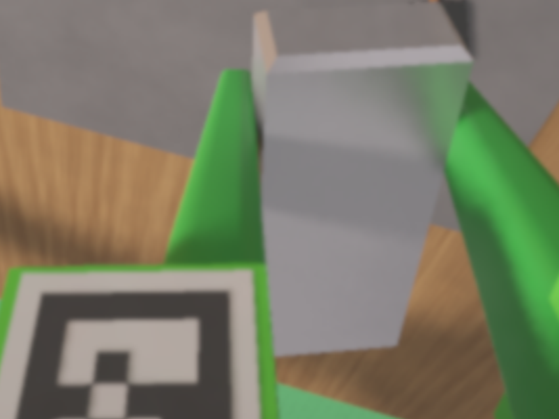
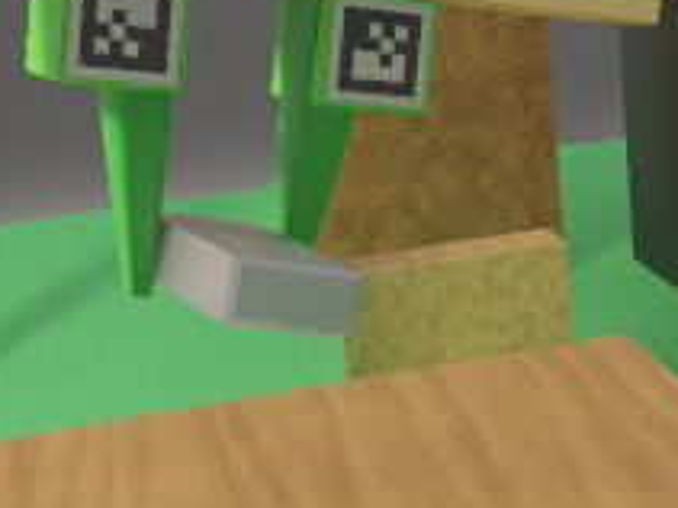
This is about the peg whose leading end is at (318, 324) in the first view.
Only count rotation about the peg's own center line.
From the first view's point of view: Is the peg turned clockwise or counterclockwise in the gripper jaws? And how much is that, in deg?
Counterclockwise, 4 deg
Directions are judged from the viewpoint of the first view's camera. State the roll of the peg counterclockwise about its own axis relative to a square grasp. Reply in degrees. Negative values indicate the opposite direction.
4
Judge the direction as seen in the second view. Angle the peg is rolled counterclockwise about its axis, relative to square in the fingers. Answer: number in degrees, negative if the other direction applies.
-4
